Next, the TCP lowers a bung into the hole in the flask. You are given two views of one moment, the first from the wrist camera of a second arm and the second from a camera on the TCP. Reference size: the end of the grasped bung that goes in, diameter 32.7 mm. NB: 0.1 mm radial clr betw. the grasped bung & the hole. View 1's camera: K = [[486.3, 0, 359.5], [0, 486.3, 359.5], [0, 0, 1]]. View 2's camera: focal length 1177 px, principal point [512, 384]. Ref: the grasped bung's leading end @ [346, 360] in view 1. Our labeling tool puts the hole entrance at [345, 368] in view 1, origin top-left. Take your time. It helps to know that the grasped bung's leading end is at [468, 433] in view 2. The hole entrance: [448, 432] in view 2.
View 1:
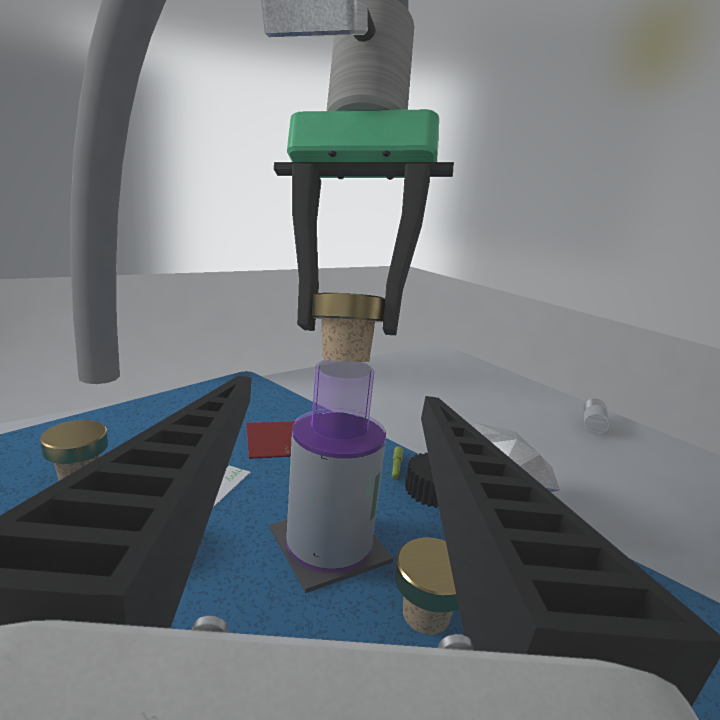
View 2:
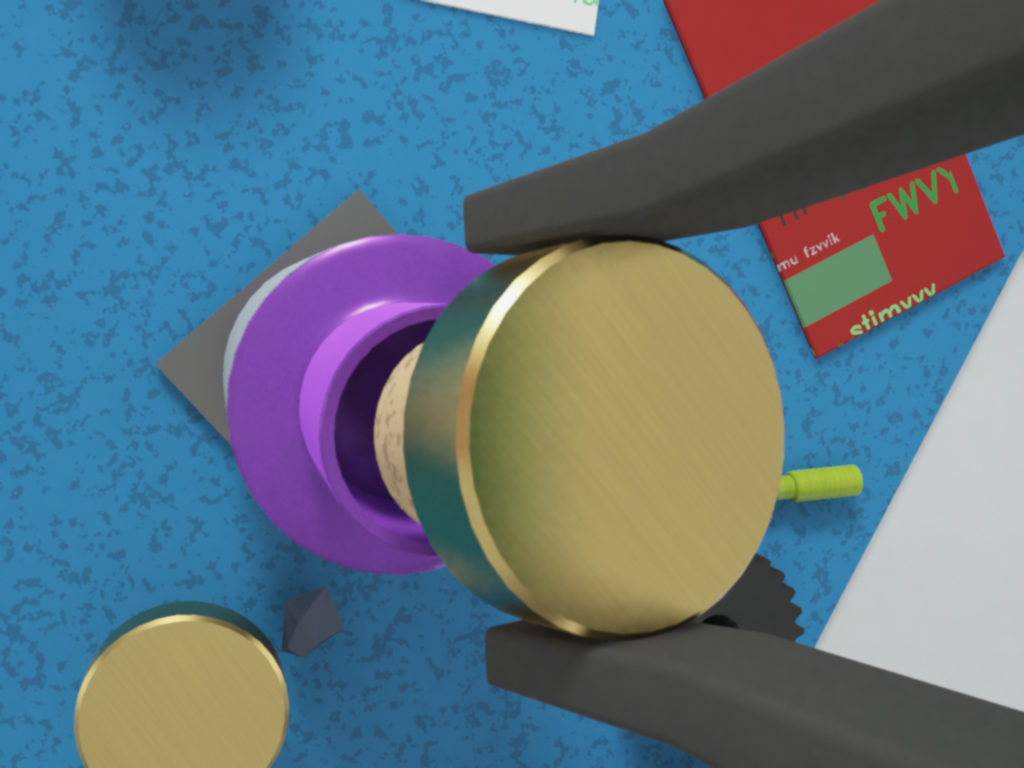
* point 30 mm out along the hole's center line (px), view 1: [349, 322]
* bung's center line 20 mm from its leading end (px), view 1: [347, 328]
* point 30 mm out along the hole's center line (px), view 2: [497, 460]
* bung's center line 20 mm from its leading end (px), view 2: [545, 435]
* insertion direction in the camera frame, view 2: [-0.24, -0.07, 0.97]
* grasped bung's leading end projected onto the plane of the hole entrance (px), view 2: [462, 430]
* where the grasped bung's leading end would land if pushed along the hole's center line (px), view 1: [345, 367]
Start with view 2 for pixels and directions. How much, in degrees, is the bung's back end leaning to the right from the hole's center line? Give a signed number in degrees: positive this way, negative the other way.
17
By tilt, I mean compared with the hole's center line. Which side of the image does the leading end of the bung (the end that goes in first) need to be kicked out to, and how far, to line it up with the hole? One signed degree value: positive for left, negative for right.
-17°
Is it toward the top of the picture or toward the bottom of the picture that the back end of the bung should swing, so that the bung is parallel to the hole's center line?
down
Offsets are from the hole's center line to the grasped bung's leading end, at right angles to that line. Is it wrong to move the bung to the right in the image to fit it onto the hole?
Yes
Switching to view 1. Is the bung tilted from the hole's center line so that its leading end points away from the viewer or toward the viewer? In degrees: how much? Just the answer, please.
18° toward
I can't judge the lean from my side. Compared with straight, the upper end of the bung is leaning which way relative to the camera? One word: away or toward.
away
